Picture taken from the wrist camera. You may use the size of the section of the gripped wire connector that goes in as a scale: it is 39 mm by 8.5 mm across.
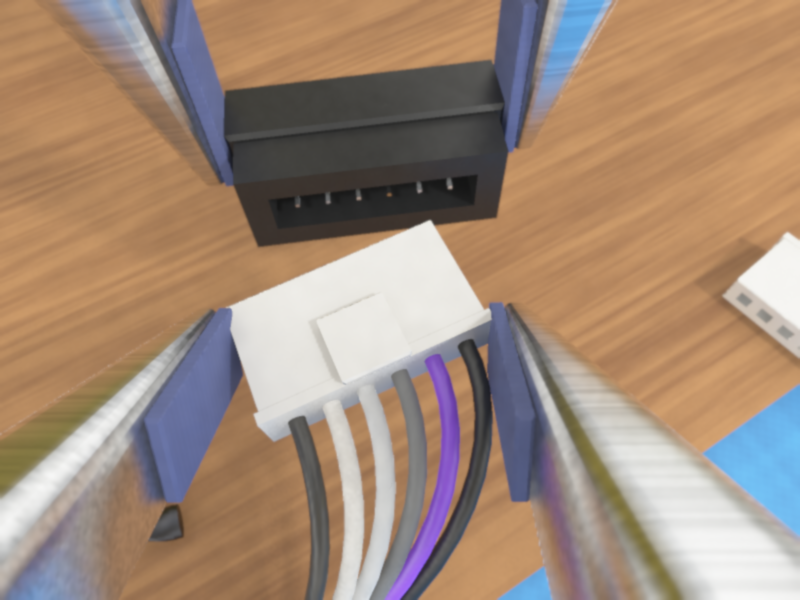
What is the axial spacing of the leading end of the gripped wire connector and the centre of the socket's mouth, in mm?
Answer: 15.8

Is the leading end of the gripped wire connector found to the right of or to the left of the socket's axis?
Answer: left

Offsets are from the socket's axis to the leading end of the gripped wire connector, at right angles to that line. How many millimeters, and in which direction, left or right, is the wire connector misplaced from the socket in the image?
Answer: 9.3 mm, left

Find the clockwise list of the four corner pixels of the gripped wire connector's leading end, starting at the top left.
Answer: (223, 307), (429, 219), (432, 245), (239, 329)

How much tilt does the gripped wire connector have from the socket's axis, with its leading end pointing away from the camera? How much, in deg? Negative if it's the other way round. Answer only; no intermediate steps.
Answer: 0.5

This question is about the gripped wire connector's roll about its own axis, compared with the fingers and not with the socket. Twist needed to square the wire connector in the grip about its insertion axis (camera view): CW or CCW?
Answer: CW

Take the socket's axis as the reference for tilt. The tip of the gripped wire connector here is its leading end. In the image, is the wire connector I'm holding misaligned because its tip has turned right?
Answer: No

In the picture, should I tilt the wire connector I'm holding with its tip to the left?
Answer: No

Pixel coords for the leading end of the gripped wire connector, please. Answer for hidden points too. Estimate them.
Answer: (333, 275)

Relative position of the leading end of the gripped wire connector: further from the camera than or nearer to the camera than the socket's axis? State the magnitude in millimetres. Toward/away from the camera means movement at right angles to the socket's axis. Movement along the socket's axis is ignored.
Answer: 0.2 mm nearer

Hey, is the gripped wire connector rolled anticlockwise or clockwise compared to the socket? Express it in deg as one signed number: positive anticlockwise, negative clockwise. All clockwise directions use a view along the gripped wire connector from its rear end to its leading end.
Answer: 4.3

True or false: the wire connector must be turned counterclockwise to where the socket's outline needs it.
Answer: False

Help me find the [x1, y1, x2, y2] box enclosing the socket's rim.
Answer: [268, 174, 478, 229]

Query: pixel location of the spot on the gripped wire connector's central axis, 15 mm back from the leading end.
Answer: (364, 343)

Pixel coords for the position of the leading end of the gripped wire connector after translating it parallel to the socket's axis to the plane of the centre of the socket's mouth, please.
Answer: (327, 207)

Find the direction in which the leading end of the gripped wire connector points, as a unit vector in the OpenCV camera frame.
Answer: [-0.40, -0.78, 0.48]
